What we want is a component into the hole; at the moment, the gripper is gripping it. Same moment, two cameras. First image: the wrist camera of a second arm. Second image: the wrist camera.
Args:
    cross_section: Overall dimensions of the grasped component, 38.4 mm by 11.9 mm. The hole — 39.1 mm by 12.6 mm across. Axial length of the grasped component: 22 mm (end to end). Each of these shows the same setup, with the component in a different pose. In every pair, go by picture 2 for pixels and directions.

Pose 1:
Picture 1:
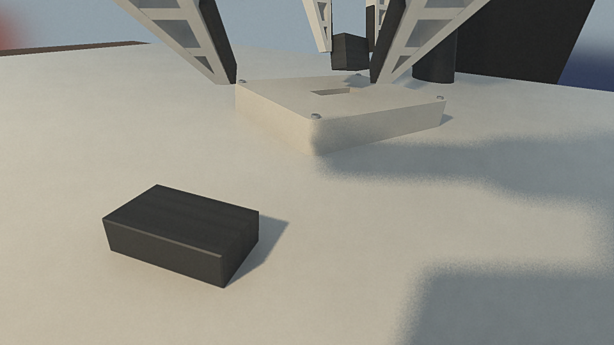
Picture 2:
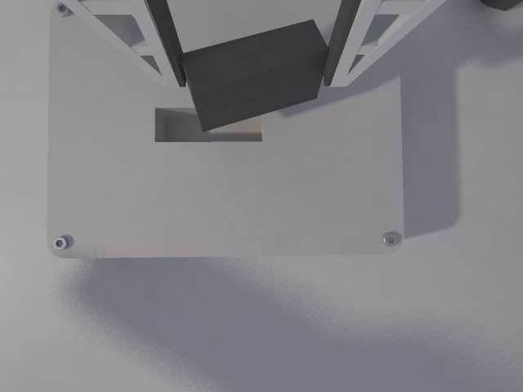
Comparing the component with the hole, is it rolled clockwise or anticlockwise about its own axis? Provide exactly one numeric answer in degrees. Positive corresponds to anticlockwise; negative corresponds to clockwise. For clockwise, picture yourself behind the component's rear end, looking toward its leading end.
+18.5
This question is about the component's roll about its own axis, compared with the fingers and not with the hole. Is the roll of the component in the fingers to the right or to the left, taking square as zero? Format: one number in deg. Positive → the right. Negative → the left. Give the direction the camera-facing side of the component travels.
+18.5
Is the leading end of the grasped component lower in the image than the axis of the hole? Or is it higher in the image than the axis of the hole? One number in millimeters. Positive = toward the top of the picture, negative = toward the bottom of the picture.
+5
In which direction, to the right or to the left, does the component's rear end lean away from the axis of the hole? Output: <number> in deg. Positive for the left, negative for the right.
-0.1
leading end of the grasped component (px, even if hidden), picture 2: [255, 100]
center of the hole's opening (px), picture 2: [208, 124]
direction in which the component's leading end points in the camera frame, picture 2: [-0.02, 0.35, 0.94]
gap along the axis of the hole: 14 mm

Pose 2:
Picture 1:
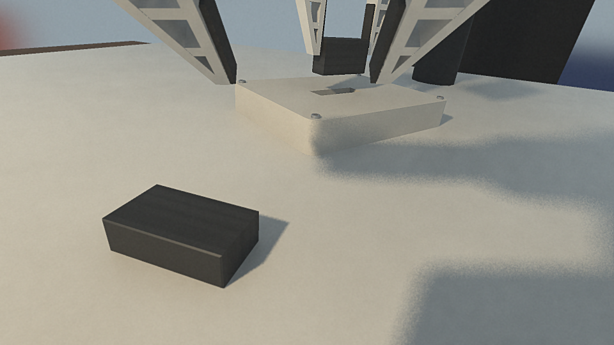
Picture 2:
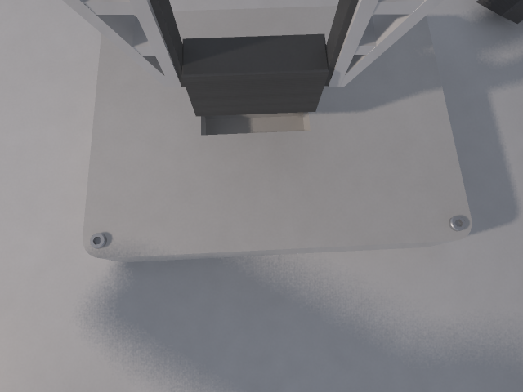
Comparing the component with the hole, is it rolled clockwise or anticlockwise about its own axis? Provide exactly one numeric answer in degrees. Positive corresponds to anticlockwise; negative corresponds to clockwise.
0.0
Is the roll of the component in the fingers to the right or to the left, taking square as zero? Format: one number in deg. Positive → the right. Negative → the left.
+2.2
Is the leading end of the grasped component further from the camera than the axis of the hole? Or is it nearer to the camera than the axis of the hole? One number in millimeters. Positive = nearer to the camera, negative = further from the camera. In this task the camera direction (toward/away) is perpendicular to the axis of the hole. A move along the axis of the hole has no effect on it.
0
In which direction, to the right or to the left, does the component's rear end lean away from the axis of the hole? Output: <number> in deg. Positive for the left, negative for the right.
0.0
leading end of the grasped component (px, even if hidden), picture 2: [255, 98]
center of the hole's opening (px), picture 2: [255, 117]
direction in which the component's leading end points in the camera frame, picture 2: [-0.01, 0.27, 0.96]
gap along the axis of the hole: 13 mm

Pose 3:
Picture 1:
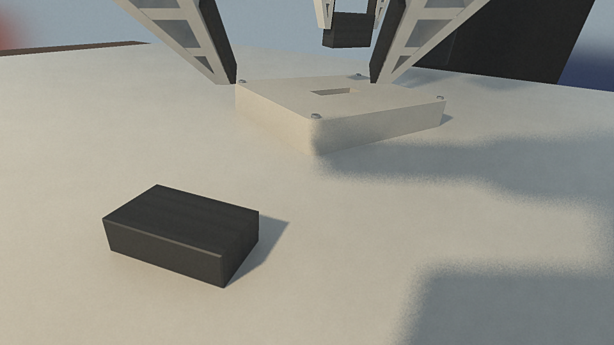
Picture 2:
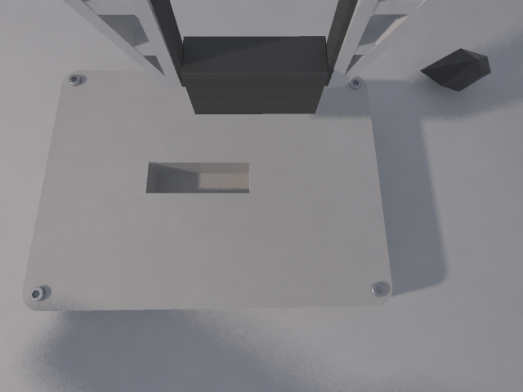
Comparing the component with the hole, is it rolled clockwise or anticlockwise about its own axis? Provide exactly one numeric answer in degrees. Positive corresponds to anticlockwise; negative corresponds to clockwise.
0.0
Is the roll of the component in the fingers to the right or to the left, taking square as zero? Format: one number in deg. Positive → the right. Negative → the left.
0.0
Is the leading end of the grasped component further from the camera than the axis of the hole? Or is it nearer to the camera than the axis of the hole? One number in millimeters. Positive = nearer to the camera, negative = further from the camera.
-15
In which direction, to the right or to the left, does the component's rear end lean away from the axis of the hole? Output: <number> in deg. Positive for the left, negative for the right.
+2.1
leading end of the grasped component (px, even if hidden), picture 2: [255, 98]
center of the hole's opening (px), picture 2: [198, 177]
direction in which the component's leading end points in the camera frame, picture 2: [-0.01, 0.27, 0.96]
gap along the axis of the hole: 28 mm

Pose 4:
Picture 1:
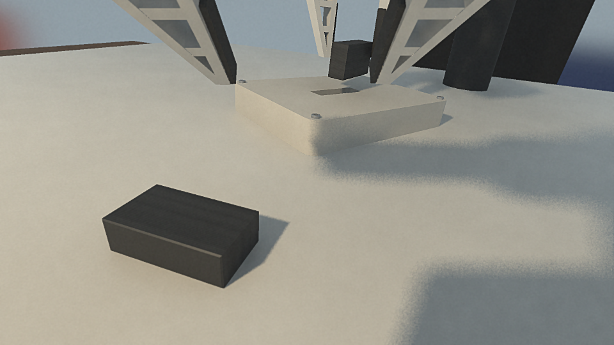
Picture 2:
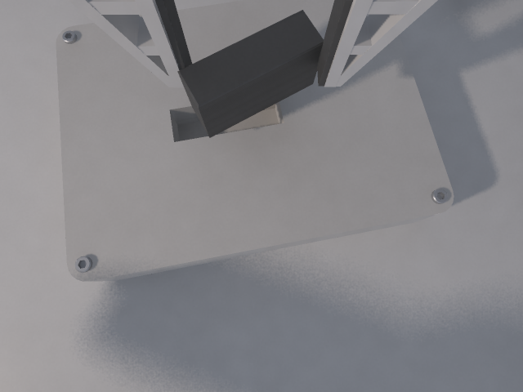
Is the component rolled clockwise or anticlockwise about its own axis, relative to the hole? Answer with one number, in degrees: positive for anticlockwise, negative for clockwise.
+18.8
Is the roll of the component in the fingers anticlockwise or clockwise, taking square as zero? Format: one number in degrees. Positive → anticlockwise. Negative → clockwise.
+29.0
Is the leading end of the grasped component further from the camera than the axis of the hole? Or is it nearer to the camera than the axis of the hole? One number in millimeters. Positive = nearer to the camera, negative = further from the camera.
-1
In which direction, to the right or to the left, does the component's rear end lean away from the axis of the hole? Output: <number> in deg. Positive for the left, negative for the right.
+0.3
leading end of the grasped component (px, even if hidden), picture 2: [253, 96]
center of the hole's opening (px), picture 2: [226, 116]
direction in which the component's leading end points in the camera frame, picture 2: [-0.01, 0.22, 0.98]
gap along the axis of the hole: 11 mm

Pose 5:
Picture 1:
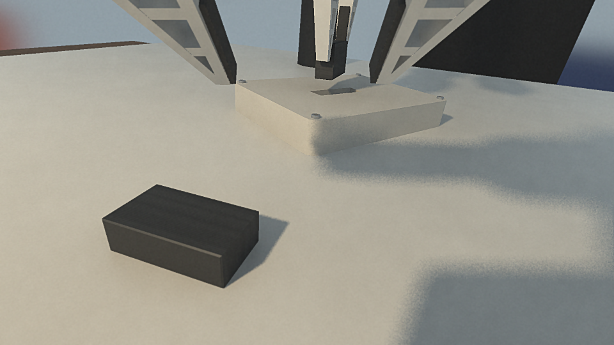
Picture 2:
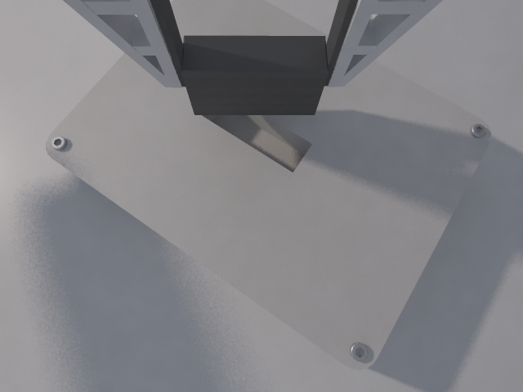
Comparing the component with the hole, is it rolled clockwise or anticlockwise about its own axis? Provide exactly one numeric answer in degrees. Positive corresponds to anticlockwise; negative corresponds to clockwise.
+34.6
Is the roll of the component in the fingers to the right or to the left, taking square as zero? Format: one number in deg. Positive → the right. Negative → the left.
0.0
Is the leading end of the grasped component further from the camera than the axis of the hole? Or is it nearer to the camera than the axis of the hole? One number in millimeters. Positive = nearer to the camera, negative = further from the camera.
-6
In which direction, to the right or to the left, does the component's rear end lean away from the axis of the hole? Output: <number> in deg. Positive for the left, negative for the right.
-0.9
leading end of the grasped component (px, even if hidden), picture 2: [254, 99]
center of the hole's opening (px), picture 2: [255, 128]
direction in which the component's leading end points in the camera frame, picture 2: [-0.02, 0.32, 0.95]
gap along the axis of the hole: 10 mm

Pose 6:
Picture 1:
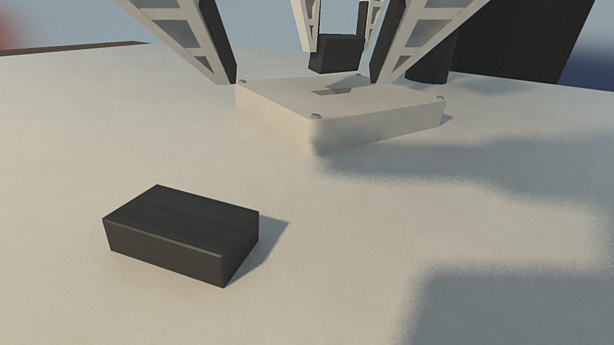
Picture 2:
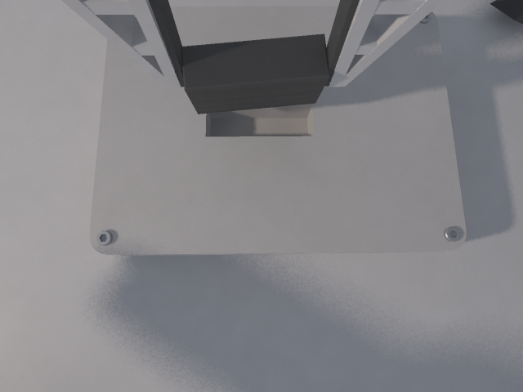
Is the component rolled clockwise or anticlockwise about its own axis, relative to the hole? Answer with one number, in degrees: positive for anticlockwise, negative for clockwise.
+5.2
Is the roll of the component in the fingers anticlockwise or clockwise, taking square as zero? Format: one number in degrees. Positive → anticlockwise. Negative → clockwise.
+5.2
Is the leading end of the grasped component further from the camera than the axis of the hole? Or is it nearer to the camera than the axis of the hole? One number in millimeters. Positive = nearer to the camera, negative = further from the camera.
-4
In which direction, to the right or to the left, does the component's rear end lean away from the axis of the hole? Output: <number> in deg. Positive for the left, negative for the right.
-0.2
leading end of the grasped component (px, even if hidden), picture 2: [255, 91]
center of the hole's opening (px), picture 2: [259, 120]
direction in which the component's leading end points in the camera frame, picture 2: [-0.02, 0.08, 1.00]
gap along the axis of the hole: 14 mm
